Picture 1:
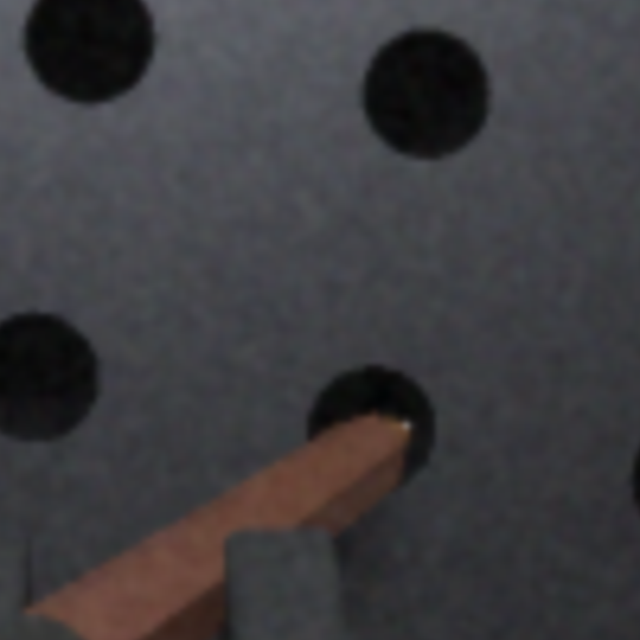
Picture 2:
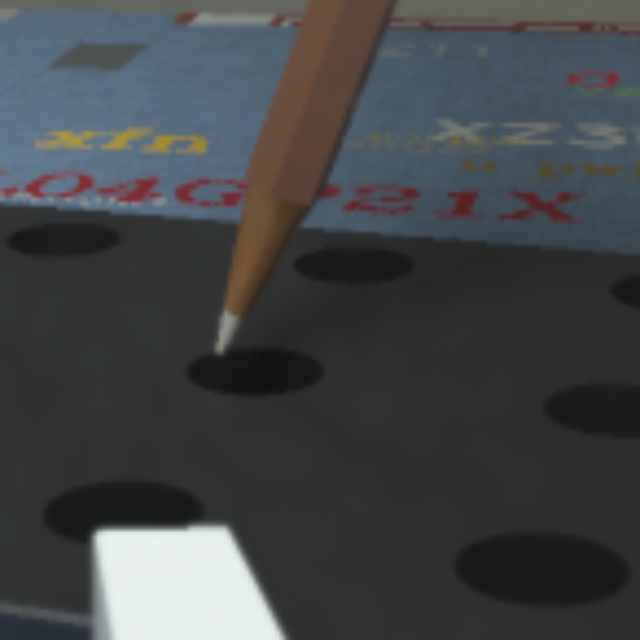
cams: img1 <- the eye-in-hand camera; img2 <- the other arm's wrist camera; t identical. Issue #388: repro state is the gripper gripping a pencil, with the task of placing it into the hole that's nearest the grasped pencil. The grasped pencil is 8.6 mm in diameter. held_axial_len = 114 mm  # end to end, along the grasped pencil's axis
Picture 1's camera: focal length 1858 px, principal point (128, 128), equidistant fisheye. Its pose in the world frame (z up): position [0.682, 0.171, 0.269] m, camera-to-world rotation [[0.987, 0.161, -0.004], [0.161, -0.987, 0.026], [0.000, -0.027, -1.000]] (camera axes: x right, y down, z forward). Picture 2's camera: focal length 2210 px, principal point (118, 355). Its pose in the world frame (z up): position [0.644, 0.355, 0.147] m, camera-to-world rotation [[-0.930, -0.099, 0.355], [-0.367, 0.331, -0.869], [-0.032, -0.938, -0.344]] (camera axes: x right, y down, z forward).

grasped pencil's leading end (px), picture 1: (406, 426)
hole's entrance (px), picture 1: (371, 430)
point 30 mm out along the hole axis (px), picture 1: (412, 473)
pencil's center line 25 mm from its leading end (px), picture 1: (353, 464)
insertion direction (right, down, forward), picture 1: [0.00, 0.03, 1.00]
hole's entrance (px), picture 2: (255, 371)
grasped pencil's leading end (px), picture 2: (220, 351)
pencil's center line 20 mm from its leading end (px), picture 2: (285, 180)
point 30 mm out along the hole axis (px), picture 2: (251, 92)
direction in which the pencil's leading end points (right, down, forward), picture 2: [-0.31, 0.87, 0.38]
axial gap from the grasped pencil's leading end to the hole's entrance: 0.23 cm
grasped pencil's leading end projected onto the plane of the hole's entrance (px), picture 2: (220, 372)
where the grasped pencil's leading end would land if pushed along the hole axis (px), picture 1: (403, 423)

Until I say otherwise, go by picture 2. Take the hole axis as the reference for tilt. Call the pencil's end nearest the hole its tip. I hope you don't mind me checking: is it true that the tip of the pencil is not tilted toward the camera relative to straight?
Yes

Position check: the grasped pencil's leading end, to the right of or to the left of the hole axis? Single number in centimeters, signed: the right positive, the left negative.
-0.36

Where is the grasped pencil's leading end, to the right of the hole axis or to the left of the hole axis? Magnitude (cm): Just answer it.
0.36 cm left

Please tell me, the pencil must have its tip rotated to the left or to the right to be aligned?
To the right.

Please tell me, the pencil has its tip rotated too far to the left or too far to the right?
Too far to the left.

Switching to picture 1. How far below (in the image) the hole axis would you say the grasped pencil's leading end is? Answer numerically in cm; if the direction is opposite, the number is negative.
-0.08
